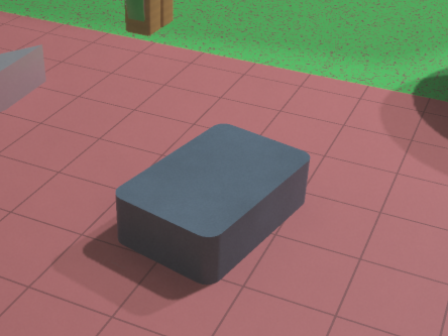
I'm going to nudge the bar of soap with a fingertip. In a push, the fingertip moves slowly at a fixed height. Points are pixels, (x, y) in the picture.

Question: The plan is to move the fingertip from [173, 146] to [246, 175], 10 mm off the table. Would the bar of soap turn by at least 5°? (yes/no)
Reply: yes
